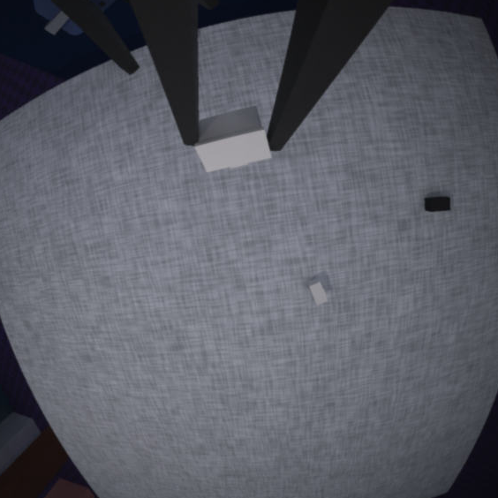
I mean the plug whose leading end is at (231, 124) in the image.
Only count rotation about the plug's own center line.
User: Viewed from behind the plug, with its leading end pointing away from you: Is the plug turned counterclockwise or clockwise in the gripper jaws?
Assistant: Counterclockwise
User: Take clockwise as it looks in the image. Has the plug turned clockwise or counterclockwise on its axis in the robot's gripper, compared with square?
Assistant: Counterclockwise
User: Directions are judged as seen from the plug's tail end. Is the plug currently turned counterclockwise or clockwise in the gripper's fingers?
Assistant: Counterclockwise
